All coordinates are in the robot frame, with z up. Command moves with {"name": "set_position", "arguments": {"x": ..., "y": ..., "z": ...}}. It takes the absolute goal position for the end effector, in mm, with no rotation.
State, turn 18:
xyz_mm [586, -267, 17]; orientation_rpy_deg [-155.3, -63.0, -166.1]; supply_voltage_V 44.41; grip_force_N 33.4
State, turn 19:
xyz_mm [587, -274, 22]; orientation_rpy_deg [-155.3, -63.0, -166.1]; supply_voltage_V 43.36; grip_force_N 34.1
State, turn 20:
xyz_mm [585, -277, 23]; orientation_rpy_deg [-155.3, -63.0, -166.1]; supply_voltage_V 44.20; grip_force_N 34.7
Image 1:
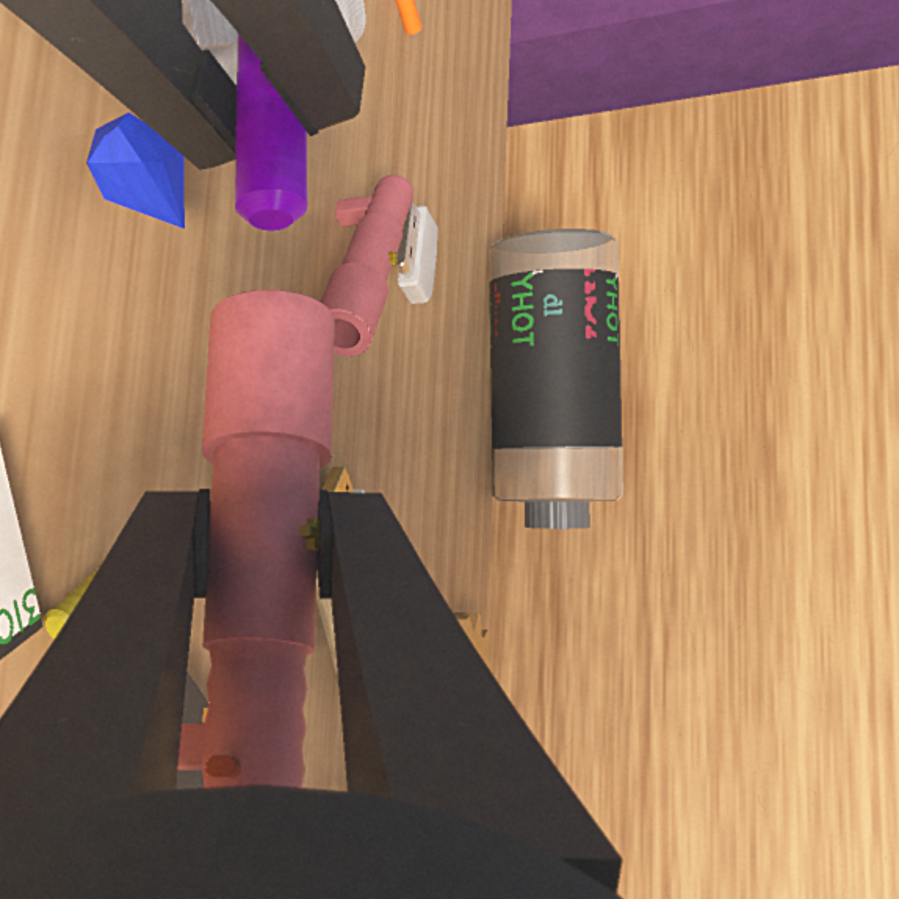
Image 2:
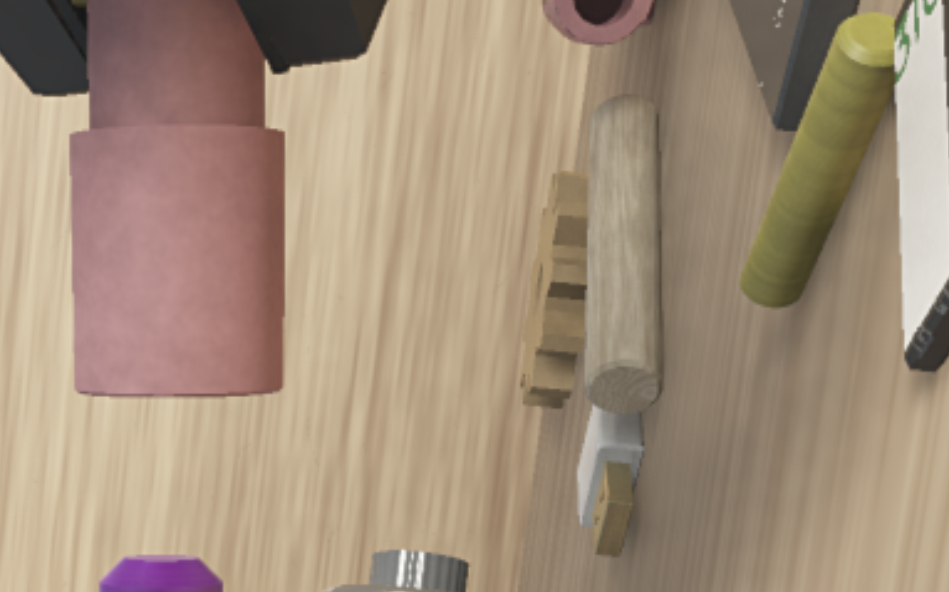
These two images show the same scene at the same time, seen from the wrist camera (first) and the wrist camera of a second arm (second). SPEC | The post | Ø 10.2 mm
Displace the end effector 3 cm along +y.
{"name": "set_position", "arguments": {"x": 585, "y": -247, "z": 23}}

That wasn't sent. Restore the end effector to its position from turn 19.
{"name": "set_position", "arguments": {"x": 587, "y": -274, "z": 22}}

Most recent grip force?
34.7 N
